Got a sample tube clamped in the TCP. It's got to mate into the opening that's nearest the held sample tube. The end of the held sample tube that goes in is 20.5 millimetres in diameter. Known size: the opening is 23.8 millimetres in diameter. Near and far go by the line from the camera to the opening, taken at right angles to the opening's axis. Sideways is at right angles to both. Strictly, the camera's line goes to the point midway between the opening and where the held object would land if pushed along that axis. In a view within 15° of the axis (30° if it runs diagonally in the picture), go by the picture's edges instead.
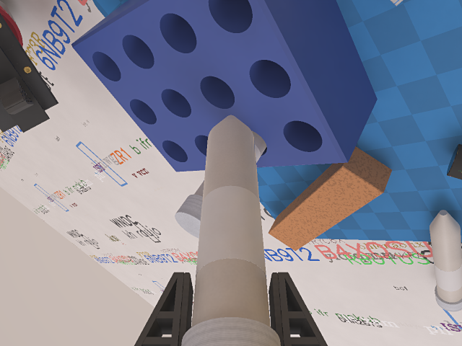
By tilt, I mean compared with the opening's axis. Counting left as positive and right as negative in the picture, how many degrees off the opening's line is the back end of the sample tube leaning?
-17.8°

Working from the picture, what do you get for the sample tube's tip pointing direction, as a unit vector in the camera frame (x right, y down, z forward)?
[0.00, -0.61, 0.79]

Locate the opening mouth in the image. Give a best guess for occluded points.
[269, 79]

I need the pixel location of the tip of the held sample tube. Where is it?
[231, 119]

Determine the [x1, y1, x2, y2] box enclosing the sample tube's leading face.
[225, 115, 236, 124]

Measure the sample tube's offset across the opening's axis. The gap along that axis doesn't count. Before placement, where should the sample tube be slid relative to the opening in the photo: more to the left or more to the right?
It should be slid more to the right.

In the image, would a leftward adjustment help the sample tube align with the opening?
No

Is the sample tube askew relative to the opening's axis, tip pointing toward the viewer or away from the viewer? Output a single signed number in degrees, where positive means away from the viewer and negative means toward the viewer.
27.8

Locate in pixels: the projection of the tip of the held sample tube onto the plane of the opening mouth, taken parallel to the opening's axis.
[263, 77]

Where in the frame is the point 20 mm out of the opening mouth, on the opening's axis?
[252, 103]
